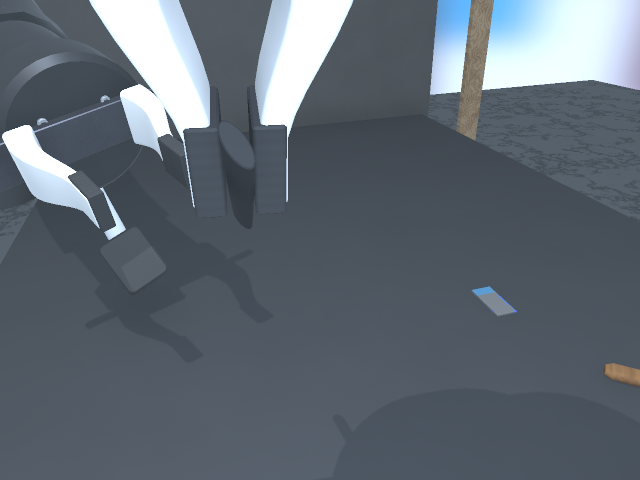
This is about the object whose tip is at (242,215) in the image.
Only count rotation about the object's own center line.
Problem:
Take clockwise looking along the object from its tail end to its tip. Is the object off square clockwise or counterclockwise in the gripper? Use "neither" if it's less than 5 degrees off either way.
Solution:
counterclockwise
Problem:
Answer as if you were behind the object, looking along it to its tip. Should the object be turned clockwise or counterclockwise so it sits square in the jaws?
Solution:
clockwise
